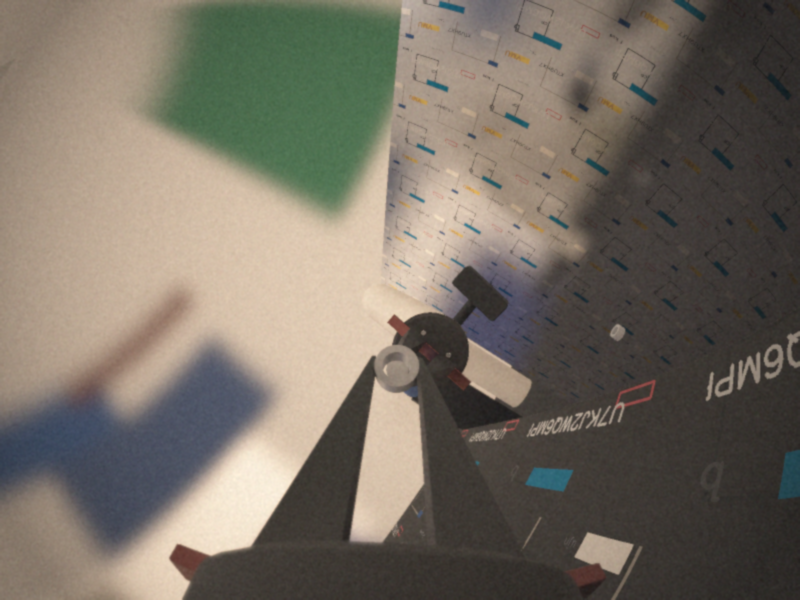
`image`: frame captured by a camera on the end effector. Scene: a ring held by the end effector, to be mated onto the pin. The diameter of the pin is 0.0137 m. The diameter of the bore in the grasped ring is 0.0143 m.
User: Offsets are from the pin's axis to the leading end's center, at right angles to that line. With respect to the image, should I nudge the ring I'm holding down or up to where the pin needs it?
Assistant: up

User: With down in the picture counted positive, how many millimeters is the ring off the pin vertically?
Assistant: 5.4 mm

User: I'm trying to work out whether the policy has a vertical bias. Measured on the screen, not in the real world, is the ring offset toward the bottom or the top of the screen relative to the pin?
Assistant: Bottom

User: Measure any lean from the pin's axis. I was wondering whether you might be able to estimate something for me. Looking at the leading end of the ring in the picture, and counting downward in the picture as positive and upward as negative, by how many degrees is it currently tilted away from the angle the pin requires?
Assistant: +11°

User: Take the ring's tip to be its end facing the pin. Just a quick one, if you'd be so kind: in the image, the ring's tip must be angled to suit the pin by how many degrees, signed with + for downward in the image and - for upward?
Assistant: -11°

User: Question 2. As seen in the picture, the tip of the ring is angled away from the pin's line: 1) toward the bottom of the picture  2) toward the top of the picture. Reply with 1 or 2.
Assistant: 1

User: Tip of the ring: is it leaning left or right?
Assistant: Left.

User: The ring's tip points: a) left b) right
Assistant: a

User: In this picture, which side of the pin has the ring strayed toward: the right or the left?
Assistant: It has strayed toward the right.

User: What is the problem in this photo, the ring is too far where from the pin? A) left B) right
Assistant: B

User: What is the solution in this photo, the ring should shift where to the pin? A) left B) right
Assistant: A
